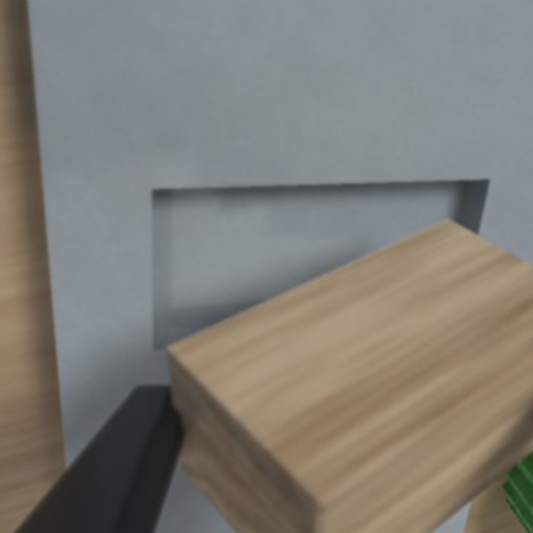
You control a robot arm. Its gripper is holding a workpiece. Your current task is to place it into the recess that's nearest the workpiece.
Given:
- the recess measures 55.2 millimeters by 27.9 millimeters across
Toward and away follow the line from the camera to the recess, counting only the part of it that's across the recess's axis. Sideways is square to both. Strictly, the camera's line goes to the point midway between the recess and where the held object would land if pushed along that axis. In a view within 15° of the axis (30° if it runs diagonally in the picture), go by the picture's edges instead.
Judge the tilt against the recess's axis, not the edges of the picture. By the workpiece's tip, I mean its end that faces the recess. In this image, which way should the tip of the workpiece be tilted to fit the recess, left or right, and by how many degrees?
Right, 18 degrees

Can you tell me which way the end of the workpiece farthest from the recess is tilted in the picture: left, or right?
Right

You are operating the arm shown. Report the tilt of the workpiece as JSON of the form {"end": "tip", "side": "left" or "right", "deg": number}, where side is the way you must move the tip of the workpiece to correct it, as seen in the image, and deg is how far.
{"end": "tip", "side": "right", "deg": 18}

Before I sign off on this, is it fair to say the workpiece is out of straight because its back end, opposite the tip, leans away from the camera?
Yes

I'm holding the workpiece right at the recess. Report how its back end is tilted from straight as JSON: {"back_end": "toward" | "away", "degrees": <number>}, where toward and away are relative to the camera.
{"back_end": "away", "degrees": 13}

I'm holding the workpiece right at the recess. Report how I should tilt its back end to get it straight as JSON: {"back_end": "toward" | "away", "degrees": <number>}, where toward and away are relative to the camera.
{"back_end": "toward", "degrees": 13}

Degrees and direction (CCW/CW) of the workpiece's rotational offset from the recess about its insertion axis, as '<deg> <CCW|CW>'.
7 CCW

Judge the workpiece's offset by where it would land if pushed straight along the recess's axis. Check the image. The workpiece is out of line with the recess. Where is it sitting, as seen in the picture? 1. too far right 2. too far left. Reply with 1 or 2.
2
